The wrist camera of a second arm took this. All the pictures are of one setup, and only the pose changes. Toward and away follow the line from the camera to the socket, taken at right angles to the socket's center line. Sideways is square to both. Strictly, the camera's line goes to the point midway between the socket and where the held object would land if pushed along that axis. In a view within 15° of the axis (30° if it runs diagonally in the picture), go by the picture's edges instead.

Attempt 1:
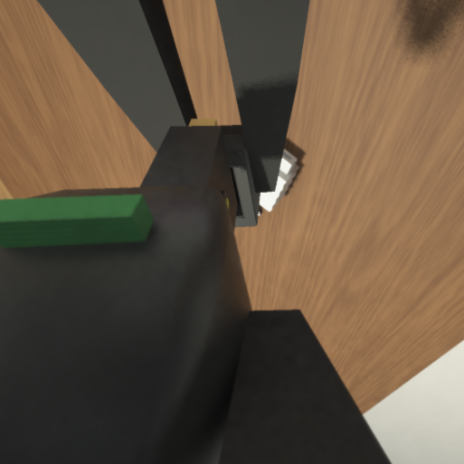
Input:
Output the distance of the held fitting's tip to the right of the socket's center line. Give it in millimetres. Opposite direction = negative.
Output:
-7.9
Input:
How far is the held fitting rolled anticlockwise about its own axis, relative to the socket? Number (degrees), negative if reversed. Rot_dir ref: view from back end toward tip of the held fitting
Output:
-2
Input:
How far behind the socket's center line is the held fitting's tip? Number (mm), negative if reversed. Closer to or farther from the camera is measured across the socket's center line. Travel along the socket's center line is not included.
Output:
-14.7
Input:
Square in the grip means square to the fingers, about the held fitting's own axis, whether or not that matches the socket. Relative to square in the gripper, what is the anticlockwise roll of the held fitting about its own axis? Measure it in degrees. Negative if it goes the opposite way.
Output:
1
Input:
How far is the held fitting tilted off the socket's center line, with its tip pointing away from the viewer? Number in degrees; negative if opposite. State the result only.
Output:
-2
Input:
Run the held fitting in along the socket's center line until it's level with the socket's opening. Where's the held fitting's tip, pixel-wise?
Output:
(215, 141)

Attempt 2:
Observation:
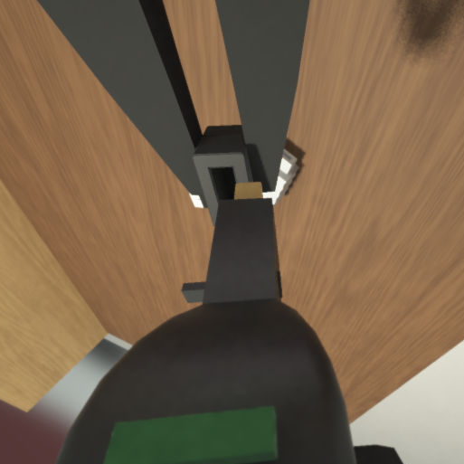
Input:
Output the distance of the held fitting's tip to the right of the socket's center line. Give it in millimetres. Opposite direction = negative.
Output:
7.8
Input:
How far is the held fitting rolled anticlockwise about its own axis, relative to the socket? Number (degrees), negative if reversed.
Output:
-1
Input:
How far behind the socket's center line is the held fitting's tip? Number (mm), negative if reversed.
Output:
-10.7
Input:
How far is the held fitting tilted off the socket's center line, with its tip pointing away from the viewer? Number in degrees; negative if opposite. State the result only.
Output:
-2
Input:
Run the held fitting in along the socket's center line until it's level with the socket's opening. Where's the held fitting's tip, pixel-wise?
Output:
(257, 171)
